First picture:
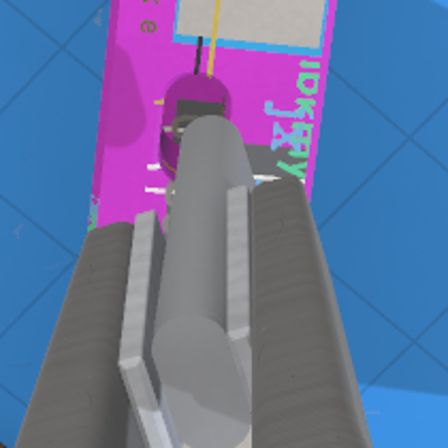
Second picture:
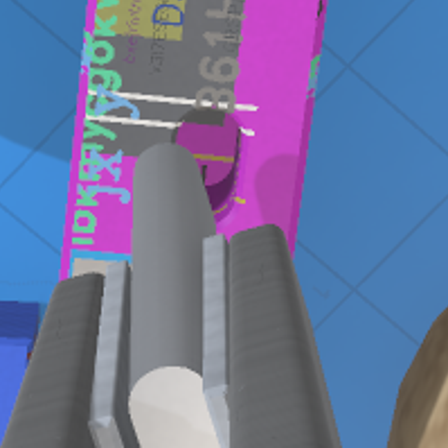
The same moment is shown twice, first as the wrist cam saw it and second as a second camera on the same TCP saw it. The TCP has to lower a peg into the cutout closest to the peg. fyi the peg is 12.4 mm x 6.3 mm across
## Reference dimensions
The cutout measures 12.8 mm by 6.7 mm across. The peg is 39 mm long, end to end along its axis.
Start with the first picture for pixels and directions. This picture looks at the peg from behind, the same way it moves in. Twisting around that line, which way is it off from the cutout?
Counterclockwise.

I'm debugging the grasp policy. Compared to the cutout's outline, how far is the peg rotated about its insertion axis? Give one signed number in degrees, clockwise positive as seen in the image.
-22°

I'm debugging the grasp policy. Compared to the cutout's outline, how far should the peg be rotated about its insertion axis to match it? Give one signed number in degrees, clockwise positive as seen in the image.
22°

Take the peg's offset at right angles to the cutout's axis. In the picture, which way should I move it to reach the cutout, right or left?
left

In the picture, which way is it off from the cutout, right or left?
right

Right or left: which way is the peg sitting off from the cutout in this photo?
right

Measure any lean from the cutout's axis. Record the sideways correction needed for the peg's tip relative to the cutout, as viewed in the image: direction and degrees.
Left, 2°

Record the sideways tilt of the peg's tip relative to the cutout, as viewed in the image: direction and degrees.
Right, 2°

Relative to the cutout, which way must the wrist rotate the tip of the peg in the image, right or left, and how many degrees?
Left, 2 degrees
